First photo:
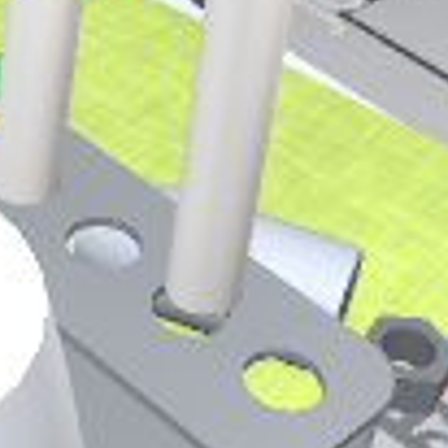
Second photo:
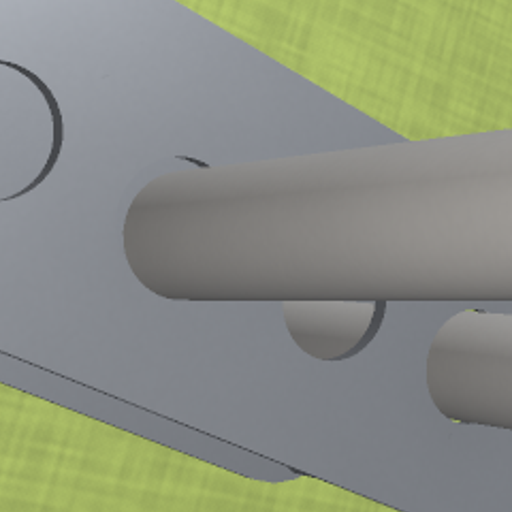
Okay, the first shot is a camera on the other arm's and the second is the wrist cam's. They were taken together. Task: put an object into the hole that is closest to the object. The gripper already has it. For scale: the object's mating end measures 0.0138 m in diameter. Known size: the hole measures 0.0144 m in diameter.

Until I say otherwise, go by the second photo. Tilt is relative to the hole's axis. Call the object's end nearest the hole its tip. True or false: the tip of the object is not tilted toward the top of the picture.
True
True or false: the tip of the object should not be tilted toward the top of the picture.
False
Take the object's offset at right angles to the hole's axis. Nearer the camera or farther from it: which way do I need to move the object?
Farther from it.
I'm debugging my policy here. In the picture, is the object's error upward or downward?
Downward
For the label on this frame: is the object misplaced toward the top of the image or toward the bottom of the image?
Bottom
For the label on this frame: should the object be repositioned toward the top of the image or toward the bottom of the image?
Top
